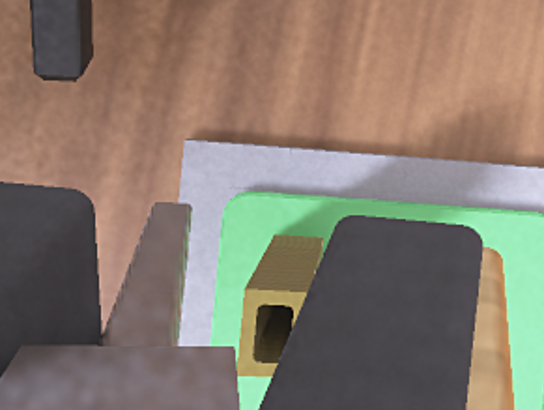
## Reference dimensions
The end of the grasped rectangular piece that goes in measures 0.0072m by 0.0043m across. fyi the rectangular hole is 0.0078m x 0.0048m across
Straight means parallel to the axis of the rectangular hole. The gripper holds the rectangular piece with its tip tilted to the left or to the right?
The tip is tilted to the left.

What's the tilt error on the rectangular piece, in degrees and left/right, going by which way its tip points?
9.0° left

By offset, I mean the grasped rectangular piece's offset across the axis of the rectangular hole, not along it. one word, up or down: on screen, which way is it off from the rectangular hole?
up

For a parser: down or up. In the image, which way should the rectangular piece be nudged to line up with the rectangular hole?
down

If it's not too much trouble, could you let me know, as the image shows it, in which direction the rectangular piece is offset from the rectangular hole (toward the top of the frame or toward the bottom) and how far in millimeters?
Toward the top of the frame, 17.1 mm

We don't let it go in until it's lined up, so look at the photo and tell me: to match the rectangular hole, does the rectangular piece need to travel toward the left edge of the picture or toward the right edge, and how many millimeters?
Toward the right edge, 9.3 mm

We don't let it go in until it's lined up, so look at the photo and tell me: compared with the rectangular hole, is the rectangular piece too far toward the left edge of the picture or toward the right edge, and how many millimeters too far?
Toward the left edge, 9.3 mm
